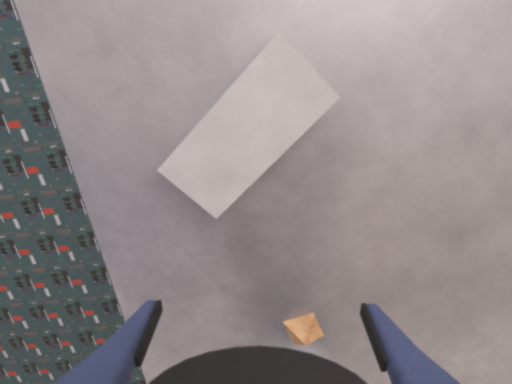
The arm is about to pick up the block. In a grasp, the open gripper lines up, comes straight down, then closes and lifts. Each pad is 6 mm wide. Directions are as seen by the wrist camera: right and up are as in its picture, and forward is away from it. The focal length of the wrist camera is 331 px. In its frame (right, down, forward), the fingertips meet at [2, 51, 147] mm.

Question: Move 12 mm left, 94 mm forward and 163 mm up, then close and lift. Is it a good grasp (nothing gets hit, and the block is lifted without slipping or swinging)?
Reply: No.

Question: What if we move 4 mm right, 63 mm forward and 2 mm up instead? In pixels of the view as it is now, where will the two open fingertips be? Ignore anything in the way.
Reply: [196, 267] and [335, 269]

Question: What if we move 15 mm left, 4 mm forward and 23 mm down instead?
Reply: [131, 352] and [323, 355]

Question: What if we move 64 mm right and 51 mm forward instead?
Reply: [293, 276] and [440, 278]

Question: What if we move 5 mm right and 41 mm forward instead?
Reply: [191, 279] and [346, 281]
